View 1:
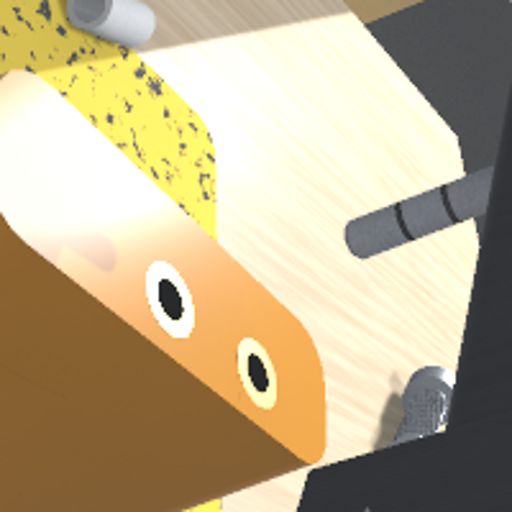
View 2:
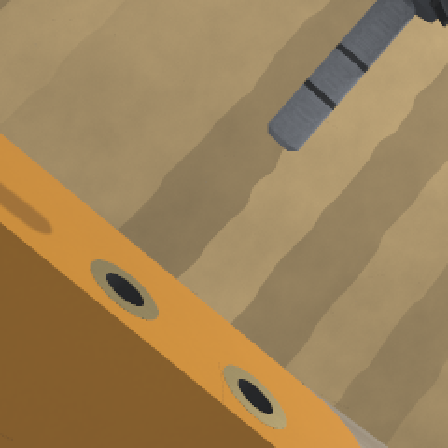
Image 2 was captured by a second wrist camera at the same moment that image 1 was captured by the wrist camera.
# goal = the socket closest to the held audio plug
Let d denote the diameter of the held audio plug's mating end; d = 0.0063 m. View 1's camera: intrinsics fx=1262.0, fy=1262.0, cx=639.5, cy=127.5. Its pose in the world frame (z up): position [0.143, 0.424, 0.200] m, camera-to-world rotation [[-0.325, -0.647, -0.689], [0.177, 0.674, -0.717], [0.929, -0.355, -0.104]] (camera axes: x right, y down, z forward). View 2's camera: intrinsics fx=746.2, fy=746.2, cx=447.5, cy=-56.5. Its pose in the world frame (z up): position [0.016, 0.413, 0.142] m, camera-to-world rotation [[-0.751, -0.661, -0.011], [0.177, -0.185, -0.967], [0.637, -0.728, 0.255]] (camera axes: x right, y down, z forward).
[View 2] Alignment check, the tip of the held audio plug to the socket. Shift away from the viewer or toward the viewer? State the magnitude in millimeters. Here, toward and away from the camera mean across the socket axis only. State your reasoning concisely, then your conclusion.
View 2: tip at (278, 142), socket at (125, 289)
View 1: tip at (350, 242), socket at (170, 299)
Let g be the gap along the axis, d the offset away from view 2's camera, and s the offset to the right in view 2
s ≈ 2.7 mm
In view 2 it looks 27.8 mm out along the axis: 0.95 g + 0.3 d = 27.8
In view 1 it looks 1.6 mm across the axis (down is positive): -0.69 d + 0.73 s = 1.6
Solving: g = 29.1 mm, d = 0.5 mm
So: 0.5 mm toward
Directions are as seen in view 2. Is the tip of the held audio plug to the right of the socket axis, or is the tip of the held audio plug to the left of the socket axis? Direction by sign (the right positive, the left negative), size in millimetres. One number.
2.7
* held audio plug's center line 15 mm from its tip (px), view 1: (440, 208)
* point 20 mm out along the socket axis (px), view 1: (288, 254)
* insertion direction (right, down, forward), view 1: [-0.93, 0.35, 0.10]
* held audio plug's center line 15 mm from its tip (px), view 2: (343, 67)
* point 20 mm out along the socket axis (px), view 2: (223, 178)
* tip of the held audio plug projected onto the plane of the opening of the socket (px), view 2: (140, 300)
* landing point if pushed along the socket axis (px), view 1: (180, 307)
